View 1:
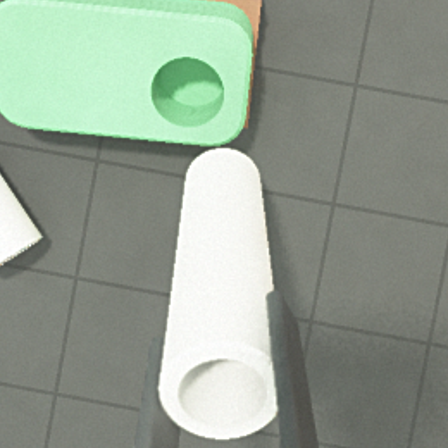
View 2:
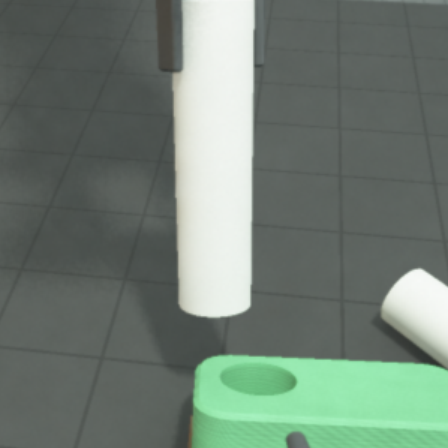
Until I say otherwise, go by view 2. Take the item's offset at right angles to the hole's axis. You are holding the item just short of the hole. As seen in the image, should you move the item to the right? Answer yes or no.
Yes

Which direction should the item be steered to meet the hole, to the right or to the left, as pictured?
It should be steered to the right.

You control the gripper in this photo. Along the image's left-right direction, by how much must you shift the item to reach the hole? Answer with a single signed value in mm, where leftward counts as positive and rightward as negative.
-15.1 mm

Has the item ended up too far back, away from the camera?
Yes

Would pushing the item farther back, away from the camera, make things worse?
Yes

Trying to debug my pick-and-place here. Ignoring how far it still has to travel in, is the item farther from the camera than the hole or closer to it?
Farther

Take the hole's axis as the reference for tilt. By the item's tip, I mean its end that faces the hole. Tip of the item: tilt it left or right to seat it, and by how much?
Left by 3°

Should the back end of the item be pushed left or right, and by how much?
Right, 3°

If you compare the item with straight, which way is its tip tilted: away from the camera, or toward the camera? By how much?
Away from the camera, 2 degrees

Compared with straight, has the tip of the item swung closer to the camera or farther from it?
farther

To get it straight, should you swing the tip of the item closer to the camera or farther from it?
closer
